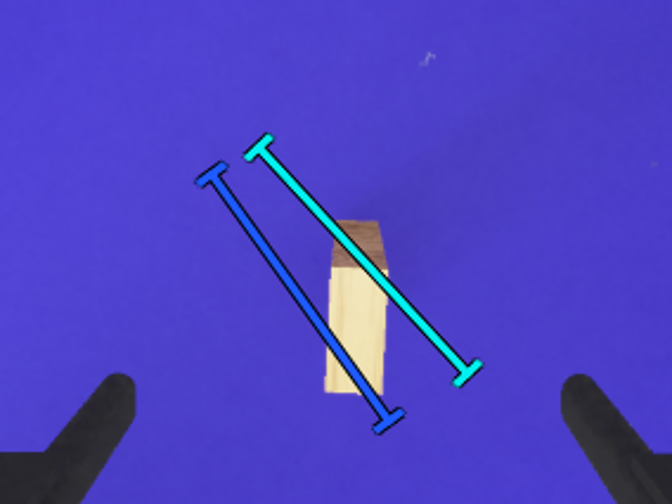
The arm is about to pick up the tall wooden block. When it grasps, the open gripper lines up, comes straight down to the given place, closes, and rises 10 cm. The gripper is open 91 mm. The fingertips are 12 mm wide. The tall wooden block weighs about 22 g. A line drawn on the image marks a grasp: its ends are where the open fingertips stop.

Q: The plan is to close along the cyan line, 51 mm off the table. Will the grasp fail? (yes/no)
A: yes
